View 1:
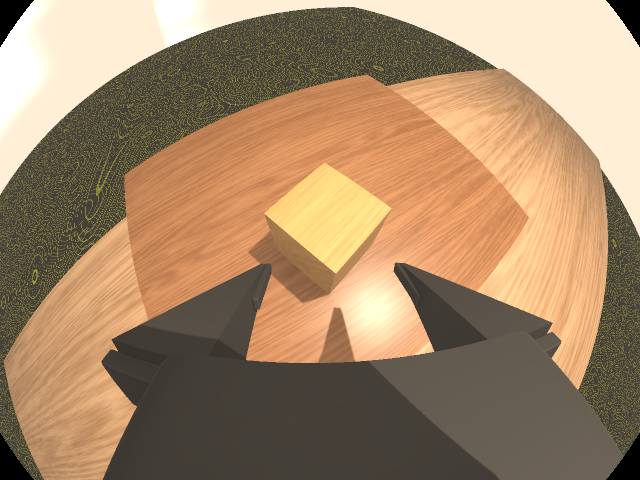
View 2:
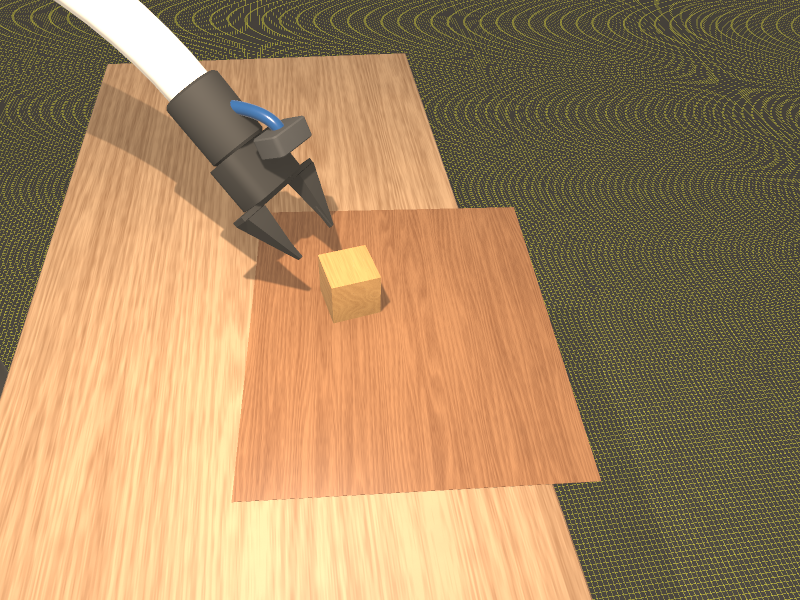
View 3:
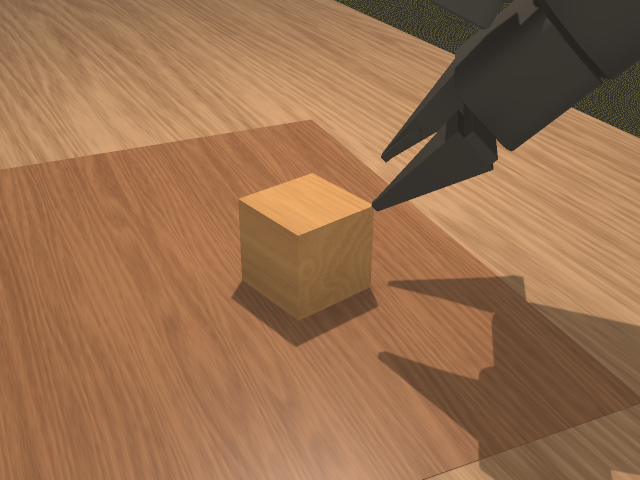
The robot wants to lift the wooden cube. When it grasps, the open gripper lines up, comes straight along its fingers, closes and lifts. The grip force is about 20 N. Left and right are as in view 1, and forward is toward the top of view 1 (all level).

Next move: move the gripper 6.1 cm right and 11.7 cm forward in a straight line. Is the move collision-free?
Yes.
